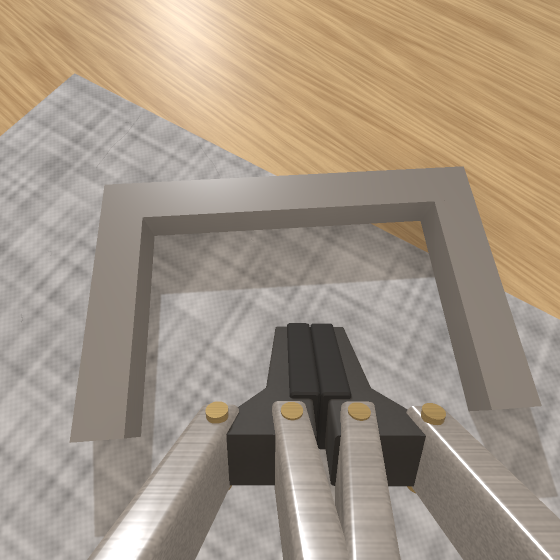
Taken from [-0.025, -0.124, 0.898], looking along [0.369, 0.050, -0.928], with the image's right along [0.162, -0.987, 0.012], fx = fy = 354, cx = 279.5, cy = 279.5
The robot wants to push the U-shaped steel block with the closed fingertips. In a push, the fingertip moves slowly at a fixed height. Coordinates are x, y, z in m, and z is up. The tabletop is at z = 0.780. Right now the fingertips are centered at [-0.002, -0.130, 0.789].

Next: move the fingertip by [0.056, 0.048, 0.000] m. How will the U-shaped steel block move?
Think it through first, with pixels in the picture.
The push goes from [308, 347] to [200, 179].
In the picture, it goes mostly up.
The center of mass is at [293, 254].
The push's line passes left of the center of mass.
Pushing up, left of the center of mass, turns it clockwise.
Answer: It slides, and turns clockwise by about 10° (seen from above).
